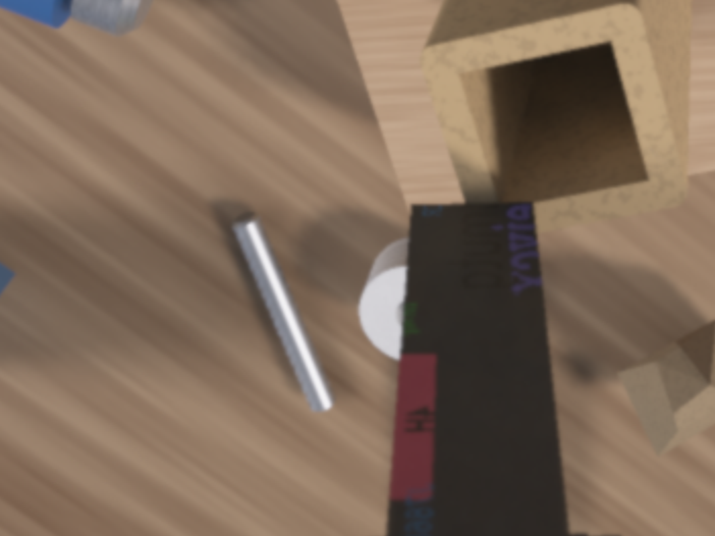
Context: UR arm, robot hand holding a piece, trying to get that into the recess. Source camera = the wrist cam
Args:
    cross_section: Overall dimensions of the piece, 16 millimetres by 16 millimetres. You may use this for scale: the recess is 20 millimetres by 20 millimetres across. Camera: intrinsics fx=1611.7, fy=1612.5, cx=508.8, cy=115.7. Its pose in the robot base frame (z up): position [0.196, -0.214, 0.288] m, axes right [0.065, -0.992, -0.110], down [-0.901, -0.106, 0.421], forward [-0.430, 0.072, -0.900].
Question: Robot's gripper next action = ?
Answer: Tilt the piece's rear end 7° to the left and 7° away from the viewer, pivoting on its leading end. Twist it 15° anticlockwise, as seen from its rear end. Shift the piece 6.4 mm to the right and 19.9 mm toward the viewer. Then push it straight in.
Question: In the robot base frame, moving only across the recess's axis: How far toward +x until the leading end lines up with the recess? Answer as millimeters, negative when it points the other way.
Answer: 18.9
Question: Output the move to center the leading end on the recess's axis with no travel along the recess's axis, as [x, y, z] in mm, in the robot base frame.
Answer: [18.9, -9.1, 0.0]
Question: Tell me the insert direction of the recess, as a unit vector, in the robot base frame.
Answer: [0.00, 0.00, -1.00]
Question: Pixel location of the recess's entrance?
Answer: x=554, y=127
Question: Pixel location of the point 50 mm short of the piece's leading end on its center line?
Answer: x=476, y=463
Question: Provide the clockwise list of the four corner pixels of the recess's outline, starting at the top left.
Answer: x=458, y=73, x=611, y=40, x=649, y=180, x=501, y=209
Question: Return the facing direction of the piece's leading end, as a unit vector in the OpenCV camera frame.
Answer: [-0.03, -0.34, 0.94]
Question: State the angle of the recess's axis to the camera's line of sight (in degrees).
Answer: 26°
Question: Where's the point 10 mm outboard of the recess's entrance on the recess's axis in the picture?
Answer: x=547, y=162
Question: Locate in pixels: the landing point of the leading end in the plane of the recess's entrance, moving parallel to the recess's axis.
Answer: x=476, y=247
